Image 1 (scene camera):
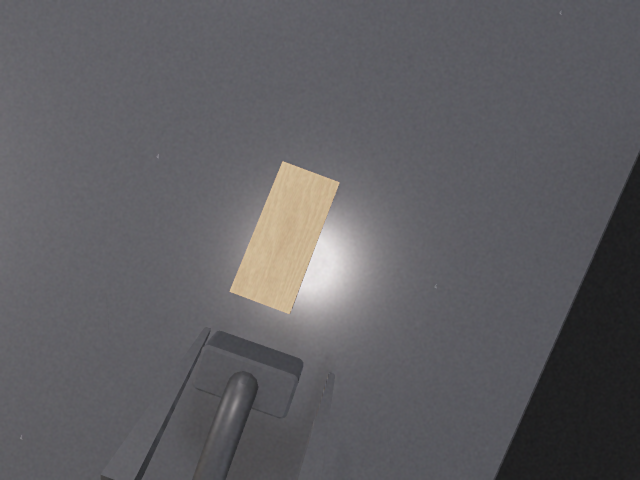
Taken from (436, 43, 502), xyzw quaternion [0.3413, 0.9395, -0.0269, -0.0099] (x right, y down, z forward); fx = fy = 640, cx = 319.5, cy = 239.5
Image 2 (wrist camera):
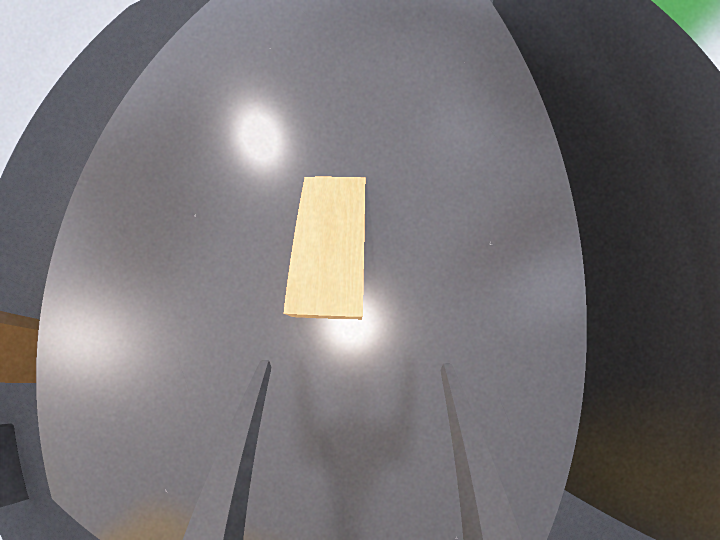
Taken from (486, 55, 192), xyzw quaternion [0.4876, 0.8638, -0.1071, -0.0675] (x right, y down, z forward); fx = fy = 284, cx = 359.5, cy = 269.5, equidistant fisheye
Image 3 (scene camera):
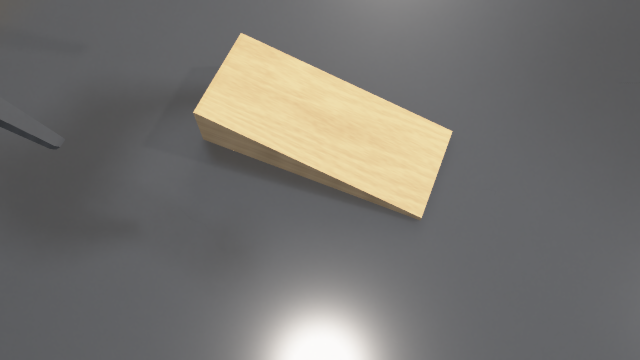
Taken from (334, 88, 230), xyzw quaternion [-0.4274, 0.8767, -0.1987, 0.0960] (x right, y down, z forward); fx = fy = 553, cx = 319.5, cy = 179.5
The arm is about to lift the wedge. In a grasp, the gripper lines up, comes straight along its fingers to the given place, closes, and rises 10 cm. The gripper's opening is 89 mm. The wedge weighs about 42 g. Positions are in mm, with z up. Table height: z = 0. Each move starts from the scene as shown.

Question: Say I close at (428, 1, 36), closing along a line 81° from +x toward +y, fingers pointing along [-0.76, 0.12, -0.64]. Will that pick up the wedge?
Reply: No

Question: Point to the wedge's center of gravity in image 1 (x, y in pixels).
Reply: (279, 253)

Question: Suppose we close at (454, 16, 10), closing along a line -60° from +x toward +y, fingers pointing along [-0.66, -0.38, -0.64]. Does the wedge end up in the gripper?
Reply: Yes

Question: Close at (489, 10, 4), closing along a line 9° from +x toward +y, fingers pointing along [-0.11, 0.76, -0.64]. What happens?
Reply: A finger hits the wedge on the way in.

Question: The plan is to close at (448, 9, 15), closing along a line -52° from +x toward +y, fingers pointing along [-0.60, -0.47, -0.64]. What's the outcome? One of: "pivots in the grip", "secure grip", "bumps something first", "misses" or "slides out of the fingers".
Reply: secure grip

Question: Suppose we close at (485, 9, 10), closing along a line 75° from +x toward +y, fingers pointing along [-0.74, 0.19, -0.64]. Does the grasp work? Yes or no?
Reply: No

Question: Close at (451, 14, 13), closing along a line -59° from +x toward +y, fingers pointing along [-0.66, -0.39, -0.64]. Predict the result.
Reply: It's held firmly, and lifts cleanly.

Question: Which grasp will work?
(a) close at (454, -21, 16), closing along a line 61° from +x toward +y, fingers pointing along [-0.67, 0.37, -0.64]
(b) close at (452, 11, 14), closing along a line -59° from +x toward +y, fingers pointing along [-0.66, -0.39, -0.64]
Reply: (b)

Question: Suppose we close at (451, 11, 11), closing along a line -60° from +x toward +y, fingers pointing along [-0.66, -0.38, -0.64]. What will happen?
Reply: It's held firmly, and lifts cleanly.
